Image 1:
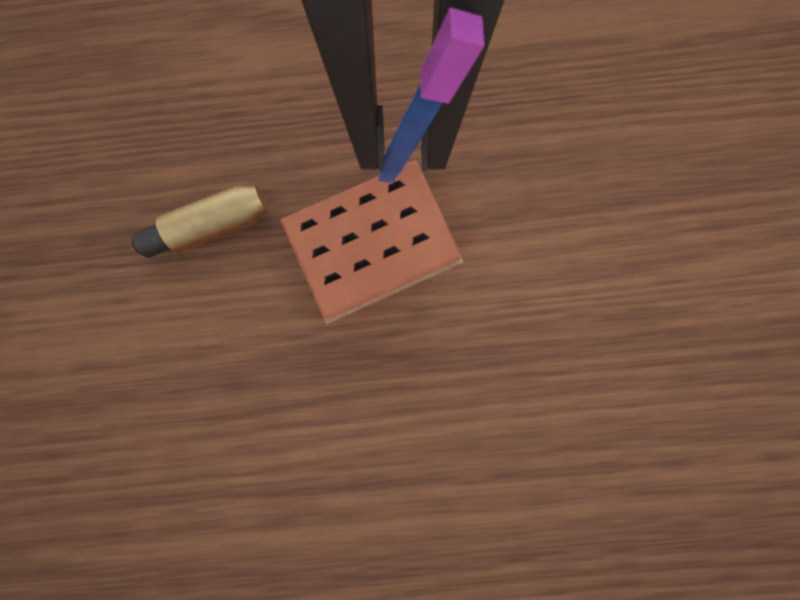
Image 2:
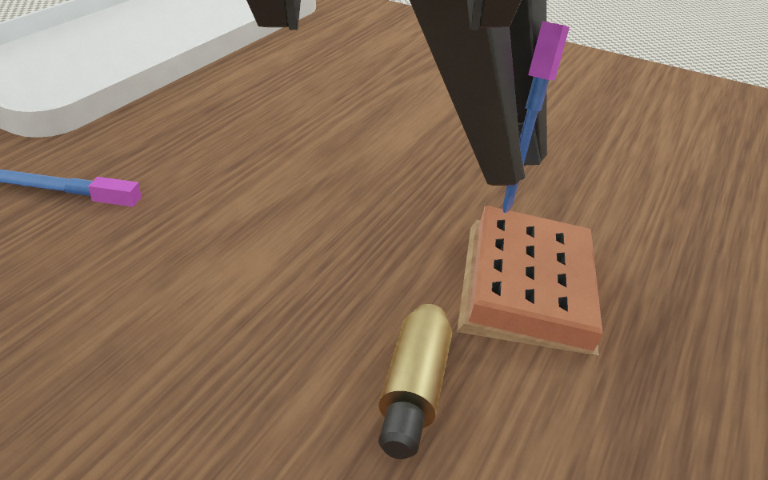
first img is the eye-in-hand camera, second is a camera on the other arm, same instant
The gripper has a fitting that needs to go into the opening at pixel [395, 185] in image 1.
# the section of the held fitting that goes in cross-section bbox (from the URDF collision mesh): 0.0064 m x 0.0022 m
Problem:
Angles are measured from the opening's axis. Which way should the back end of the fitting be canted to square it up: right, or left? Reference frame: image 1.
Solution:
It should be canted left.
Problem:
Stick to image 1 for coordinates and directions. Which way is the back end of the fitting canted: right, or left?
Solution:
It's canted right.
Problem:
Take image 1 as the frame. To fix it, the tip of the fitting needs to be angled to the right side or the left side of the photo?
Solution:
It needs to be angled to the right side.
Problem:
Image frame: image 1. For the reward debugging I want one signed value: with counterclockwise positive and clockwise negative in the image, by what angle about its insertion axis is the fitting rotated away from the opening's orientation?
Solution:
-24°
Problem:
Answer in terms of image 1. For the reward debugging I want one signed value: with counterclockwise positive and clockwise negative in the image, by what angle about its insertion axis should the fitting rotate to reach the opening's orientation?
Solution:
24°
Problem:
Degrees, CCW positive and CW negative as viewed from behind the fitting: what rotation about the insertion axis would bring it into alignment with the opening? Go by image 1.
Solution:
24°
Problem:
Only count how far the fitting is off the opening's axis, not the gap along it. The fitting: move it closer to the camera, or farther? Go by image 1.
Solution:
Farther
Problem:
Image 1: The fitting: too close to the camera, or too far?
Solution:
Too close
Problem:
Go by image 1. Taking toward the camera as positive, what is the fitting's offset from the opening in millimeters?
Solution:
1.0 mm
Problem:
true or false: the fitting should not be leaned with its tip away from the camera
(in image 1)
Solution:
false
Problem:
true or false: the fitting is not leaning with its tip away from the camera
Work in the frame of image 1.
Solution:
true
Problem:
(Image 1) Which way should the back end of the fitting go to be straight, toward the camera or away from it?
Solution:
Toward the camera, by 7°.
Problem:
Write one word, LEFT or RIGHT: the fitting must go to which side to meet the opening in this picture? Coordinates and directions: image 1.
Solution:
RIGHT
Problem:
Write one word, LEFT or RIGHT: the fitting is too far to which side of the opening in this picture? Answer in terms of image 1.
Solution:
LEFT
